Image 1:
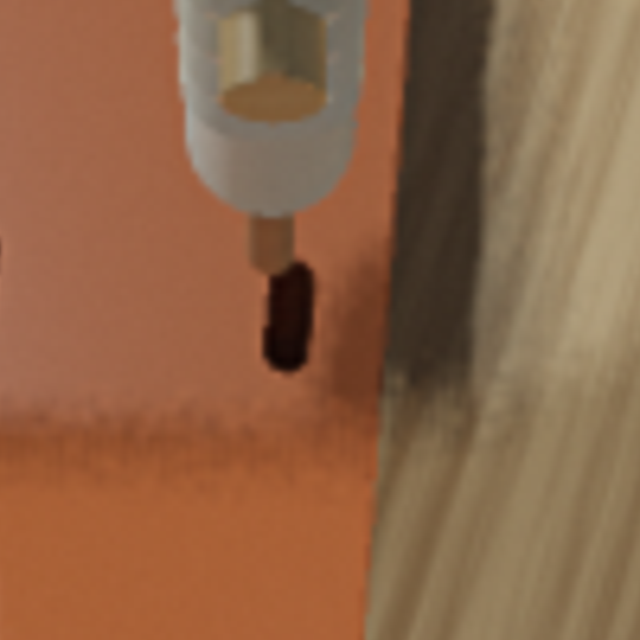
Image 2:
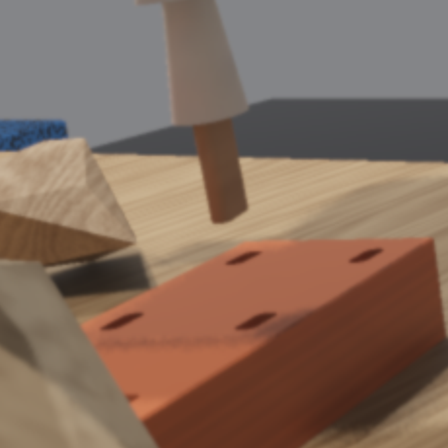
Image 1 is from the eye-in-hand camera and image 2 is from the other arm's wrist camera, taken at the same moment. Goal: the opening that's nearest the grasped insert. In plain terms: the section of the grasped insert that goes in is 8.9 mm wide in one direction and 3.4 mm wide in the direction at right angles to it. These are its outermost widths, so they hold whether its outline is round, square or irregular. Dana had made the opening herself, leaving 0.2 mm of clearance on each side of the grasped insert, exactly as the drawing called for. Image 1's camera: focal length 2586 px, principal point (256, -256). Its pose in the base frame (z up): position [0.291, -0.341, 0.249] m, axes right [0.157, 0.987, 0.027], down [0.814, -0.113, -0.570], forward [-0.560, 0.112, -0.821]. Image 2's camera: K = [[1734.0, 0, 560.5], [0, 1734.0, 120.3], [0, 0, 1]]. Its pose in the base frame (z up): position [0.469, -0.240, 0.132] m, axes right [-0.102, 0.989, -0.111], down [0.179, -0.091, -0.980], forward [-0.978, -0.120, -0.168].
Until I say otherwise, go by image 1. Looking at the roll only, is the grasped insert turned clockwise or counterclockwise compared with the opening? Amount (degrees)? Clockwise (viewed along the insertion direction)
counterclockwise, 6 degrees

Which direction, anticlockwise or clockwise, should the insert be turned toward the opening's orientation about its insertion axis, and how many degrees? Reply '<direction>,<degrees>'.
clockwise,6
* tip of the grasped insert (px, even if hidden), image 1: (270, 217)
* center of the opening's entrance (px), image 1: (289, 315)
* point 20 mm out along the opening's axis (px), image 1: (300, 204)
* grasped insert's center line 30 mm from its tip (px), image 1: (271, 30)
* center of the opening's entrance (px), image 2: (256, 321)
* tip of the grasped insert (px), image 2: (230, 216)
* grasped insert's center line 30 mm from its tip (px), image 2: (193, 25)
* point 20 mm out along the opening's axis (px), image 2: (237, 195)
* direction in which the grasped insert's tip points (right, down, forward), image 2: [0.15, 0.97, 0.20]
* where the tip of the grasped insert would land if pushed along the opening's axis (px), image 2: (245, 320)
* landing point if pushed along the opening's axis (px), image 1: (263, 309)

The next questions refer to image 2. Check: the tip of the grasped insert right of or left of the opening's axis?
left

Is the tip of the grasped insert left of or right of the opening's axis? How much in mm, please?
left, 1.5 mm

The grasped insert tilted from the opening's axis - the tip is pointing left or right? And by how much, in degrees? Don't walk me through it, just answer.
right, 3 degrees

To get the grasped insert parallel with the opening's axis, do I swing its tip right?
no
